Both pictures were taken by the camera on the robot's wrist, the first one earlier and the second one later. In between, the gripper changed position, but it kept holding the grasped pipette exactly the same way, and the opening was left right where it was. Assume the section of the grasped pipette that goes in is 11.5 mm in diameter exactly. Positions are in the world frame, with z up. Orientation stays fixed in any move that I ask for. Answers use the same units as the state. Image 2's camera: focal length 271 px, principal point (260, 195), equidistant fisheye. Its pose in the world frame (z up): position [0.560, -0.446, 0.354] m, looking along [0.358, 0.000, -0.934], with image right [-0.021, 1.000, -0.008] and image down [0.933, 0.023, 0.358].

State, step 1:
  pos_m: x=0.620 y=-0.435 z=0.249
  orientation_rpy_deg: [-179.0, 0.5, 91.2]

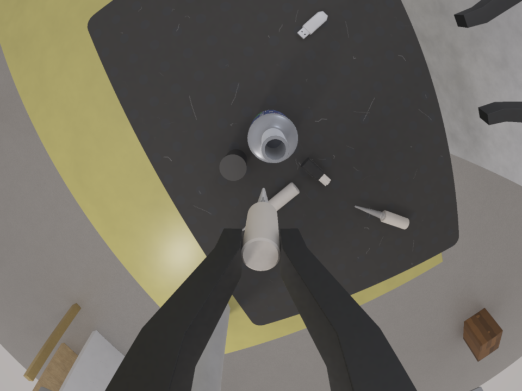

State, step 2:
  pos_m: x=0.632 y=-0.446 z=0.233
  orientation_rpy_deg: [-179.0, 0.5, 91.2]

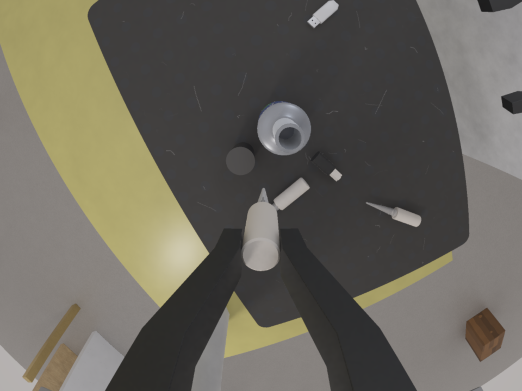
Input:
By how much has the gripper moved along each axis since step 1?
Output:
x=0.012 y=-0.011 z=-0.016
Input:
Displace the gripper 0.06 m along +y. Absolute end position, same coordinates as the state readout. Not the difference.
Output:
x=0.632 y=-0.386 z=0.233
